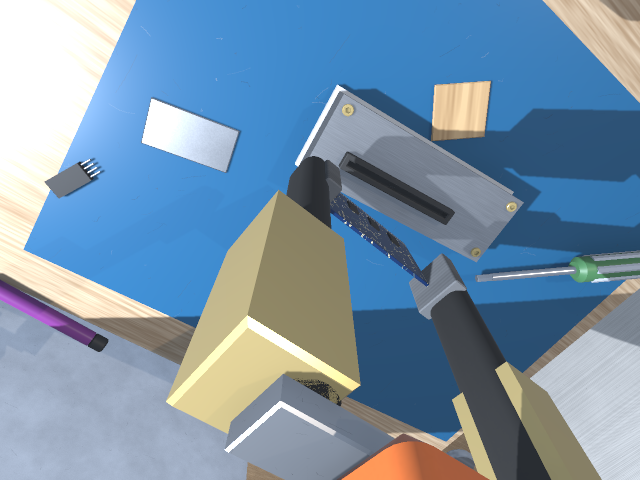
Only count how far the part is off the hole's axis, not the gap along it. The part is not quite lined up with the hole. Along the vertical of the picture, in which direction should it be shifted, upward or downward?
Upward
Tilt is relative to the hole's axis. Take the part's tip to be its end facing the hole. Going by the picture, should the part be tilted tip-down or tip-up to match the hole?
tip-up
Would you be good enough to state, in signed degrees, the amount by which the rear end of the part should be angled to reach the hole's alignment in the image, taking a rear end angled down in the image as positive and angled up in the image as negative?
+2°
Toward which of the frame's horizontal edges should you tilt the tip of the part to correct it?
Toward the top edge
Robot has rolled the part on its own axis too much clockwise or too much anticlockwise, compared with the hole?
clockwise
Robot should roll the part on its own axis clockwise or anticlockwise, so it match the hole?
anticlockwise
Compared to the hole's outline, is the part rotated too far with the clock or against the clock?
with
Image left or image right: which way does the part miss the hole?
Image left
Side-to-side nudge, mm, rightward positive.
21 mm
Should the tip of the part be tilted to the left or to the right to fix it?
The tip should be tilted to the left.
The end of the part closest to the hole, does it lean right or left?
It leans right.
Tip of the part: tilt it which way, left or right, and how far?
2° to the left
